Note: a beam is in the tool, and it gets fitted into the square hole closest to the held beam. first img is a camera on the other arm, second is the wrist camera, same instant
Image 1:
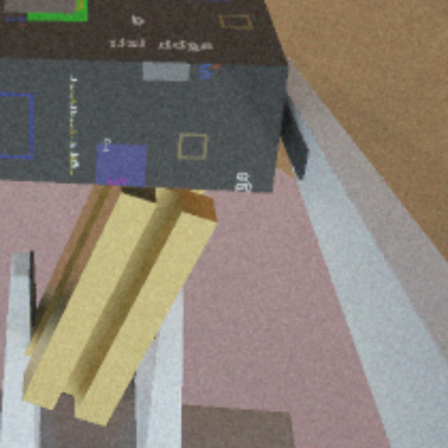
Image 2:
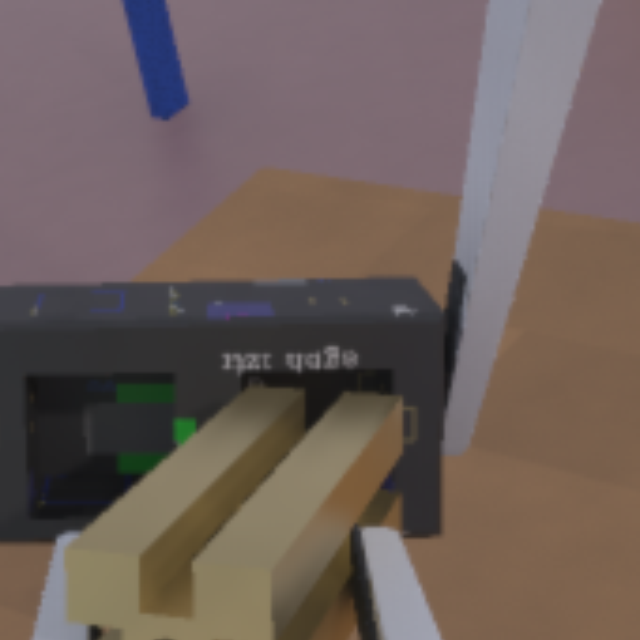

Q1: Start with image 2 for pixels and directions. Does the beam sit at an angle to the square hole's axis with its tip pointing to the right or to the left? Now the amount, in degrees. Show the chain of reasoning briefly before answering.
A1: Tip at (324, 465)
50 mm back along its center line: (212, 605)
If it were straight, that would be at (373, 614)
The difference has a component of 151.5 px to the left
At about 10.01 px/mm, that's 151.5 / 10.01 = 15.1 mm
Its tail end leans asin(15.1 / 50) = 18° that way, so its tip points to the right
So: 18 degrees right
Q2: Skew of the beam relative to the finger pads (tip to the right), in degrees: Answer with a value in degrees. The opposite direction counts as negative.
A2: 19
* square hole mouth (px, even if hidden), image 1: (168, 135)
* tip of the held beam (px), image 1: (165, 175)
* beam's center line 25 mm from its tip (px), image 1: (122, 260)
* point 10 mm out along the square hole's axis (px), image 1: (165, 174)
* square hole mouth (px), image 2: (317, 442)
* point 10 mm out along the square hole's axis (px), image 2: (324, 464)
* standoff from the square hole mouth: 10.2 mm
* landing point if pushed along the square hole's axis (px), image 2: (317, 443)
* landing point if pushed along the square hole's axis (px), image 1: (168, 134)
